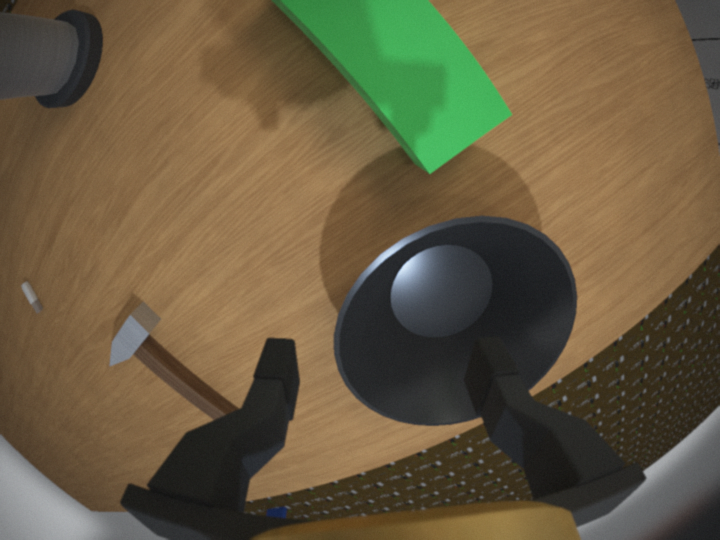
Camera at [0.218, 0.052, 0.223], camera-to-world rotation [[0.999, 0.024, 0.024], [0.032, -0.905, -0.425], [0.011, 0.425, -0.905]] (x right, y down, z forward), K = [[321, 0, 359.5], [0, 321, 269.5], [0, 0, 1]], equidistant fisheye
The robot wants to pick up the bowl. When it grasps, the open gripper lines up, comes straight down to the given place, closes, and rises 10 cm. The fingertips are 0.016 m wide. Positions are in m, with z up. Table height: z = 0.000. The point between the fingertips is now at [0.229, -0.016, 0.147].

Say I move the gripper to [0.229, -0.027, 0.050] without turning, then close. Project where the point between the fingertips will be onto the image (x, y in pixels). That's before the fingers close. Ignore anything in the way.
[371, 266]

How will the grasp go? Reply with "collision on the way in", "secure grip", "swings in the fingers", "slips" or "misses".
swings in the fingers

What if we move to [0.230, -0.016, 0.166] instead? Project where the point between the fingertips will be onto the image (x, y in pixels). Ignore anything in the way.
[396, 407]

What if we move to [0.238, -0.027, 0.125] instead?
[402, 346]

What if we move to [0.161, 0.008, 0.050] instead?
[254, 207]

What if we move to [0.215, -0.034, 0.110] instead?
[345, 336]
